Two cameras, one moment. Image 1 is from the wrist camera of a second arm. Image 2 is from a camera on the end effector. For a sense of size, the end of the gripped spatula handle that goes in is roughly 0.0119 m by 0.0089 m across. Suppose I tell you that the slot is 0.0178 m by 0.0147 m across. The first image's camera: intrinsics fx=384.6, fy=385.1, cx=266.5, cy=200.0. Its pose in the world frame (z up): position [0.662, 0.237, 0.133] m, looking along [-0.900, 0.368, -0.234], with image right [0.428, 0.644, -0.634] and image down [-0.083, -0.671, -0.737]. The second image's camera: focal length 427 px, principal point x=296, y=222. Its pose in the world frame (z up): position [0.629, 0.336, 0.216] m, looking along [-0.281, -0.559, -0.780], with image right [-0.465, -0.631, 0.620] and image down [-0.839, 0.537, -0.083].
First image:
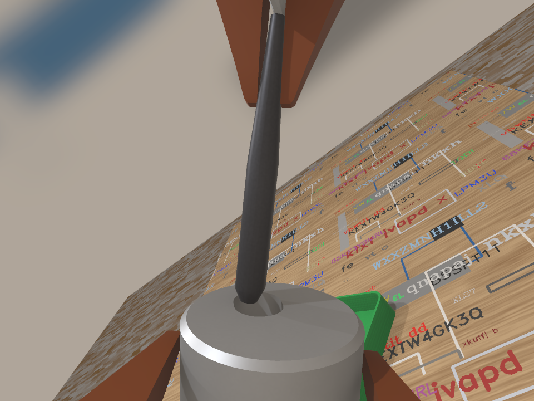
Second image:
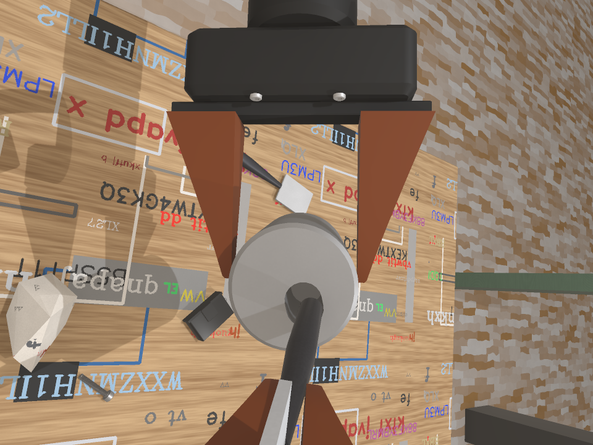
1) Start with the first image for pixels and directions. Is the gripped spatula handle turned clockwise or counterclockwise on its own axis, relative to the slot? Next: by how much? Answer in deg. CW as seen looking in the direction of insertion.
clockwise, 18°
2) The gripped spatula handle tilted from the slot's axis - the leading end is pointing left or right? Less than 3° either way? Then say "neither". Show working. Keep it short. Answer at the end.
Leading end at x=249, y=299
50 mm back along its center line: x=266, y=134
If it were straight, that would be at x=254, y=133
The difference has a component of 12.1 px right
At about 3.45 px/mm, that's 12.1 / 3.45 = 3.5 mm
Its rear end leans asin(3.5 / 50) = 4° that way, so its leading end points left
Answer: left
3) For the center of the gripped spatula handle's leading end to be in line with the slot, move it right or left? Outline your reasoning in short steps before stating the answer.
Leading end at x=249, y=299, slot at x=258, y=303
Gap along the axis ≈ 0.4 mm
Pushed straight in, it lands at x=249, y=300
Its miss has a component of 9.0 px left
Scale that way ≈ 3.29 px/mm
Offset = 9.0 / 3.29 = 2.7 mm
Answer: right
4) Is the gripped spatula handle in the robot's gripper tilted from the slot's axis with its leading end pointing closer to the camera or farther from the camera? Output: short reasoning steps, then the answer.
If it were straight, the gripped spatula handle would be seen about 67° from end-on
It's seen about 70° from end-on
Its rear end leans 70 - 67 = 3° farther from the camera, so its leading end points closer to the camera
Answer: closer
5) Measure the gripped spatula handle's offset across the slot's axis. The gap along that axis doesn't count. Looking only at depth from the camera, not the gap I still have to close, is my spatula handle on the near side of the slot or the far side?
It's on the far side.
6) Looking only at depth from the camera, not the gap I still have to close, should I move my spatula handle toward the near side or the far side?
Toward the near side.
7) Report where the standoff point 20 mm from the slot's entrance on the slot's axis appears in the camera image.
x=260, y=238
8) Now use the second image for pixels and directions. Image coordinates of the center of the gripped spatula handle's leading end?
x=311, y=309
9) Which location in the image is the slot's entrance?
x=304, y=304
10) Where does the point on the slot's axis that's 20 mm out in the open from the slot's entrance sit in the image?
x=302, y=320
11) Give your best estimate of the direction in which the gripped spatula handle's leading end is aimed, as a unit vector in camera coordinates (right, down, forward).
[0.11, -0.13, 0.98]
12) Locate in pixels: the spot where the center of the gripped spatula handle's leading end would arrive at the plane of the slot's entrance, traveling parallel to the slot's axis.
x=311, y=308
